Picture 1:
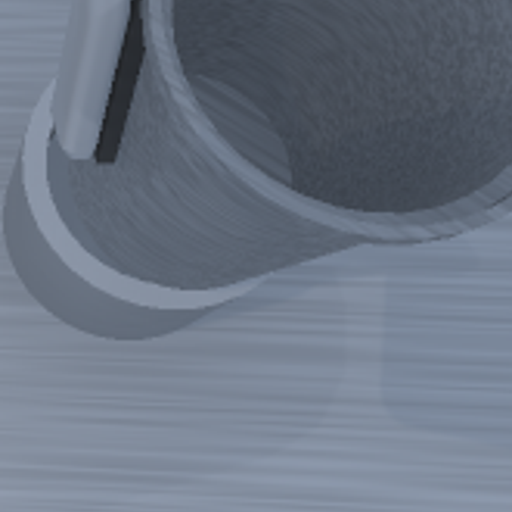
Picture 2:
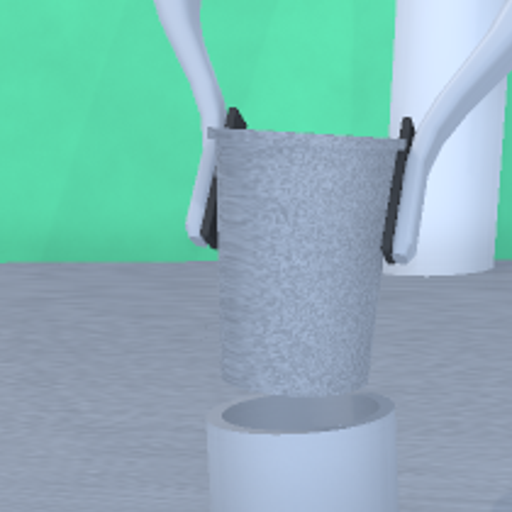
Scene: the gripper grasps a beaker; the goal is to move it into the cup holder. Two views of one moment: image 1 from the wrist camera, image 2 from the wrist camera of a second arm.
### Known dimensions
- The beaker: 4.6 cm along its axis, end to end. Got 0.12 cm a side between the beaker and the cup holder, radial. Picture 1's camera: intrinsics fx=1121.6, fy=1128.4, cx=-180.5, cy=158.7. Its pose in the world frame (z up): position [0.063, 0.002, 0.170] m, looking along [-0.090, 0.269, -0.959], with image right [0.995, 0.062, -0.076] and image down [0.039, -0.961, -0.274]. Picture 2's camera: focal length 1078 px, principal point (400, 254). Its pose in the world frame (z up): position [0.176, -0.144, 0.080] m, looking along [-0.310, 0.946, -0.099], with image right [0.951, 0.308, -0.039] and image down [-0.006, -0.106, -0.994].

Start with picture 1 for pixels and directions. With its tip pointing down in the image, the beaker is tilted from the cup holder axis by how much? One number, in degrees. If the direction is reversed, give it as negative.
1

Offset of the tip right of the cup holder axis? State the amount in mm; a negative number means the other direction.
0.2

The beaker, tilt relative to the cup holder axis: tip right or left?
left

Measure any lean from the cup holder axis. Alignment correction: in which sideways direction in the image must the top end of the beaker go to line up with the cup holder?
Left

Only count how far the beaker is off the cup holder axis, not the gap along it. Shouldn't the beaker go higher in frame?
Yes

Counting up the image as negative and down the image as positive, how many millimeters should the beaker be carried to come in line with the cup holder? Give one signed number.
-3.0 mm

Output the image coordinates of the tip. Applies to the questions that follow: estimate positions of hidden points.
(182, 175)

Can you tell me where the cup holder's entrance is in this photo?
(166, 166)

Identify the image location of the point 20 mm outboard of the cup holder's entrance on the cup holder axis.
(206, 117)

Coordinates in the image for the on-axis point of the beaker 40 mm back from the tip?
(338, 46)

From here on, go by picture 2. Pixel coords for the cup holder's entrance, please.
(301, 409)

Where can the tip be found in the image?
(294, 378)

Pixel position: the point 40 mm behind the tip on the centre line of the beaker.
(305, 164)

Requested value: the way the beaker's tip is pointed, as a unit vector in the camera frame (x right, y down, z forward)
[-0.06, 0.99, 0.11]

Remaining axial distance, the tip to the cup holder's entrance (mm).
6.8 mm

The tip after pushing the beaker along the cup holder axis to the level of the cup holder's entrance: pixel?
(296, 413)

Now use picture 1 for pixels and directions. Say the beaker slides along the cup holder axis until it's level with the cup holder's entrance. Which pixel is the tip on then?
(169, 190)
